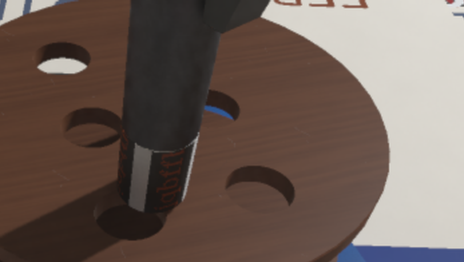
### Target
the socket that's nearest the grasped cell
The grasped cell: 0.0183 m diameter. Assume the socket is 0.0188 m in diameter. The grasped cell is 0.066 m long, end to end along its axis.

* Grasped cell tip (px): (151, 187)
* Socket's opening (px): (130, 213)
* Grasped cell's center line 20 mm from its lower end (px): (160, 127)
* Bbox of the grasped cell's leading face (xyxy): [117, 161, 186, 213]
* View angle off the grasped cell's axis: 43 degrees
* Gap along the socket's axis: 2.0 mm
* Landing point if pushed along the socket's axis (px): (150, 192)

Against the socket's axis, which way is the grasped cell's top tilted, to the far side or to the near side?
Near side

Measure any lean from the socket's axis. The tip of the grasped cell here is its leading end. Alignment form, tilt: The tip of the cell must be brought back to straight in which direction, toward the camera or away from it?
The tip must be brought back 5° toward the camera.

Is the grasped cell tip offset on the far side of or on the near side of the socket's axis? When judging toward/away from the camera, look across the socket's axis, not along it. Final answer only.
Far side

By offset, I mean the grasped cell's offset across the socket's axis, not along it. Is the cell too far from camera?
Yes
